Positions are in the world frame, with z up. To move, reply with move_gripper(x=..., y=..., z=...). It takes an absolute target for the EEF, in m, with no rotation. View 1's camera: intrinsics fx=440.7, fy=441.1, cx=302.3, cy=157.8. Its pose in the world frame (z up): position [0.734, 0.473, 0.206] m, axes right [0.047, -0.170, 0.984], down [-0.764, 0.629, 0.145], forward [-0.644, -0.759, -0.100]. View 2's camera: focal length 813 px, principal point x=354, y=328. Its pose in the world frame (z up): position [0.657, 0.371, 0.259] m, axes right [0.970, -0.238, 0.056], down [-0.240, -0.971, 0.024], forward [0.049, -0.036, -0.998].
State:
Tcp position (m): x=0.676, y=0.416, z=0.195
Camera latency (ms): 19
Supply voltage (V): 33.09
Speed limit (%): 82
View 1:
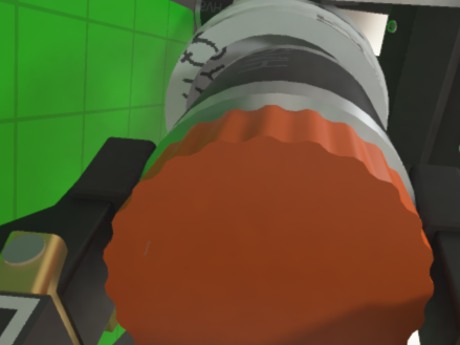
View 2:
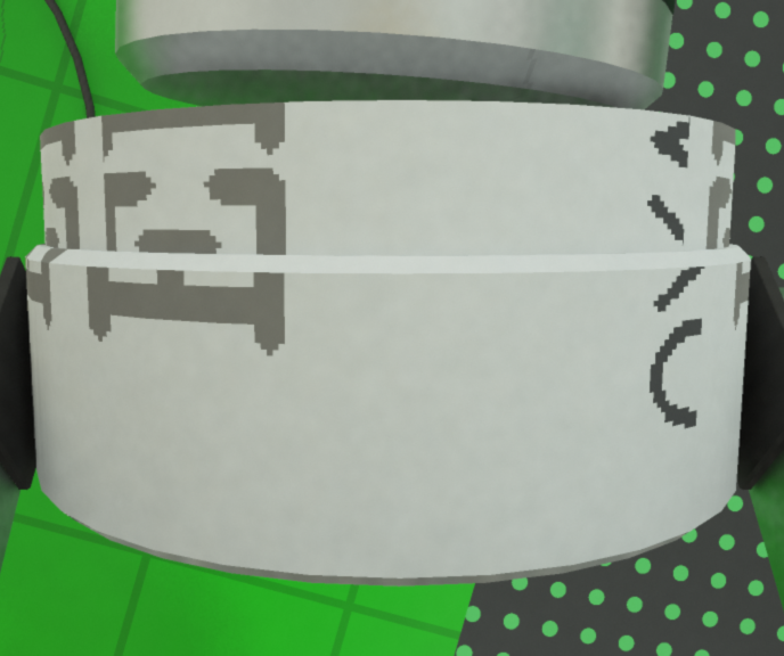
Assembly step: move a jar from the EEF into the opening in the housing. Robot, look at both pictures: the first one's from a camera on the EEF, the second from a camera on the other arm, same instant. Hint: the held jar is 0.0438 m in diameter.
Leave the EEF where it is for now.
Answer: move_gripper(x=0.676, y=0.416, z=0.195)
